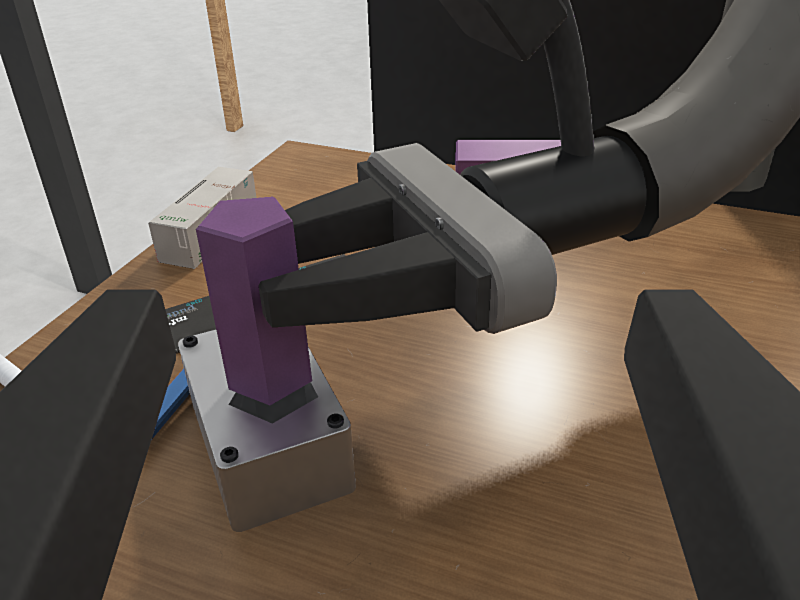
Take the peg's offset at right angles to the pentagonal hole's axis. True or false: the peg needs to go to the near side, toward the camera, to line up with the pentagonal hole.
True

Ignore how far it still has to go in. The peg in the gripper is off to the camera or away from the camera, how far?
Away from the camera, 5 mm.

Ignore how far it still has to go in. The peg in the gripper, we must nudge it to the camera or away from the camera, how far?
To the camera, 5 mm.
